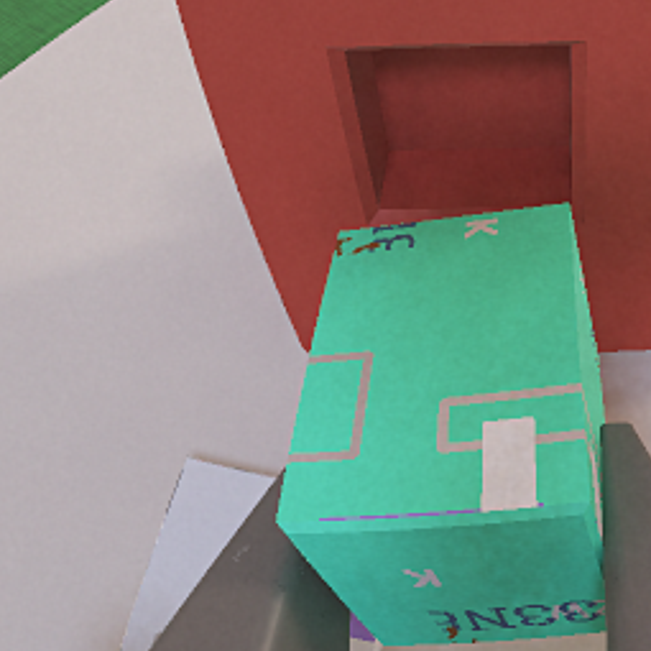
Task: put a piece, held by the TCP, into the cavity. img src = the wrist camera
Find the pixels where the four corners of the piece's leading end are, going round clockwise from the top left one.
[348, 231], [563, 204], [592, 352], [406, 372]
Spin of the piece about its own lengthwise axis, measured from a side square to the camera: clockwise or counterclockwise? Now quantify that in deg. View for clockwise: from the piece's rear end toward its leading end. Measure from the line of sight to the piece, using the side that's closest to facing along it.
15 degrees counterclockwise
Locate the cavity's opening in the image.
[464, 143]
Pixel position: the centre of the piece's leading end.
[476, 297]
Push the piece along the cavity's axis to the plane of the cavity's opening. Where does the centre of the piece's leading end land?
[481, 201]
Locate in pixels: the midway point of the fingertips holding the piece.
[470, 448]
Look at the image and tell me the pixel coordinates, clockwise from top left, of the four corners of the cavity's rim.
[341, 58], [572, 53], [572, 214], [377, 218]
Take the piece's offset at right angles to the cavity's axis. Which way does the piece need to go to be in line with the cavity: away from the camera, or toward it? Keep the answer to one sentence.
It needs to go toward the camera.
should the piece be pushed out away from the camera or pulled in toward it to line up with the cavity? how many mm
pulled in toward the camera, 11.2 mm
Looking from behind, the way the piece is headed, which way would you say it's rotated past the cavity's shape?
Counterclockwise.
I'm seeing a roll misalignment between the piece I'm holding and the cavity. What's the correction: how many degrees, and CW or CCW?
7° CW
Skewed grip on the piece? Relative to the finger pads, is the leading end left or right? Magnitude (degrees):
3 degrees left
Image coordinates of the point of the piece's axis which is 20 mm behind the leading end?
[471, 418]
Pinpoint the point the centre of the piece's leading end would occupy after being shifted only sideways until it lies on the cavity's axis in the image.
[456, 240]
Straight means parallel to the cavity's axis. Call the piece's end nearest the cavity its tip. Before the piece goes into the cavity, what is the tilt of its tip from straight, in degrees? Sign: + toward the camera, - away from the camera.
-7°
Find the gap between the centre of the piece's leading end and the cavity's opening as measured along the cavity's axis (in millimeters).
17.8
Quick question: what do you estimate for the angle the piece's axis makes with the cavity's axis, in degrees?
7
